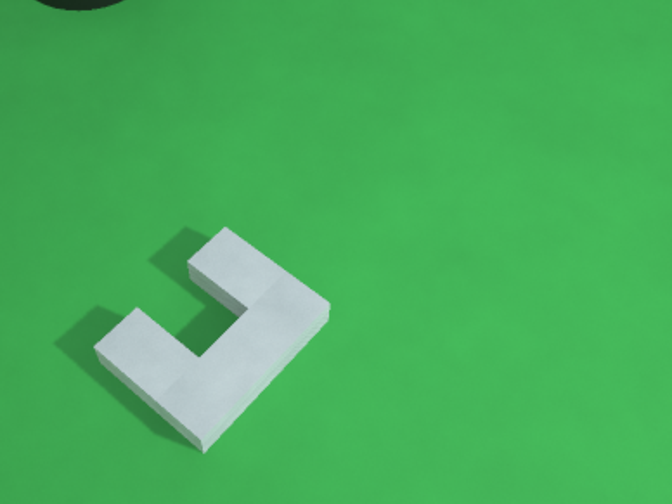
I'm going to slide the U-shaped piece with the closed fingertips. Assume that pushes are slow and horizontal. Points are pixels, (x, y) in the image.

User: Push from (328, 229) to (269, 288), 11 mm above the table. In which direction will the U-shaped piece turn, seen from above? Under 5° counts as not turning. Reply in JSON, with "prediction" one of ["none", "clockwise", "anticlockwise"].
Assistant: {"prediction": "none"}
